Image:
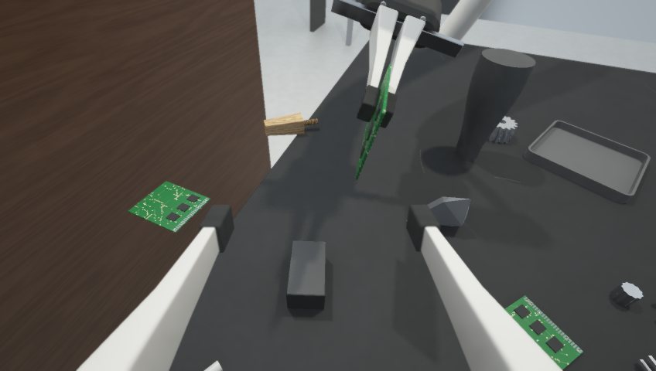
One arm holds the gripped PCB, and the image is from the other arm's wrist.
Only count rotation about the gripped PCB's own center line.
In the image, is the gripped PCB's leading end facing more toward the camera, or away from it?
Toward
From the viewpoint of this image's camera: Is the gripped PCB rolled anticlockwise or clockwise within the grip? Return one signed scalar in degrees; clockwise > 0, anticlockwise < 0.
-2
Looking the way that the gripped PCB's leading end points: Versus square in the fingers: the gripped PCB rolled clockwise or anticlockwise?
Clockwise
